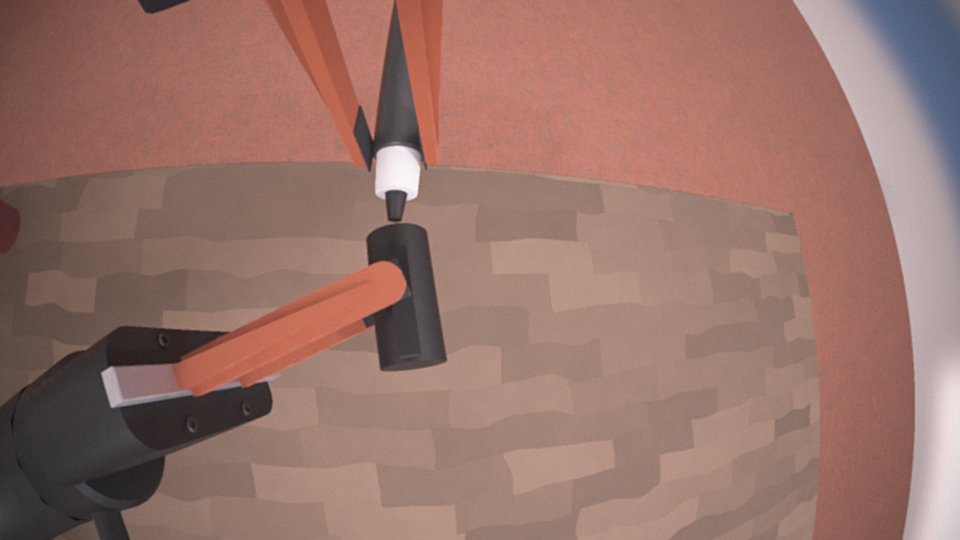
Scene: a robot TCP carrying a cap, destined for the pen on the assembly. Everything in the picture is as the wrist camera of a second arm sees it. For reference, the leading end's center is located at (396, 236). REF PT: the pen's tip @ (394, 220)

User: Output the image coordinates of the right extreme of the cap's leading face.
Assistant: (427, 234)

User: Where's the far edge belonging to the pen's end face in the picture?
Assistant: (394, 222)

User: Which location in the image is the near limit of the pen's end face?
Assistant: (394, 217)

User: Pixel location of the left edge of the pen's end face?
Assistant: (387, 219)

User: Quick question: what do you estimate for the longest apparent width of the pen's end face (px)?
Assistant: 14

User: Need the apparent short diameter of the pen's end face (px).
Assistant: 4

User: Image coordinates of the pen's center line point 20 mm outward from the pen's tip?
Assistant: (391, 283)

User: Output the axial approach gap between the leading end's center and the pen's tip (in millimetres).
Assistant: 5.0

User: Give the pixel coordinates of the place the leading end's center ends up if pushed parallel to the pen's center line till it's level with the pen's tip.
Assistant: (397, 221)

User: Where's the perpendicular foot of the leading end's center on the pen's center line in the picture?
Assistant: (393, 235)

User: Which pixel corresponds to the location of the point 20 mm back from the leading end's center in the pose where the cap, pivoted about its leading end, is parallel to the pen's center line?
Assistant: (394, 300)

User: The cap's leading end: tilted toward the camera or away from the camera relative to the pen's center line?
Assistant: Away

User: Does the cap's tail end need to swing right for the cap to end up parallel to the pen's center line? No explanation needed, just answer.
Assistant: No

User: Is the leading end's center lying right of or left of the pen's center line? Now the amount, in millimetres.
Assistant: 1.0 mm right

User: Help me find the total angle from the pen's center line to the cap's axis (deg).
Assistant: 13
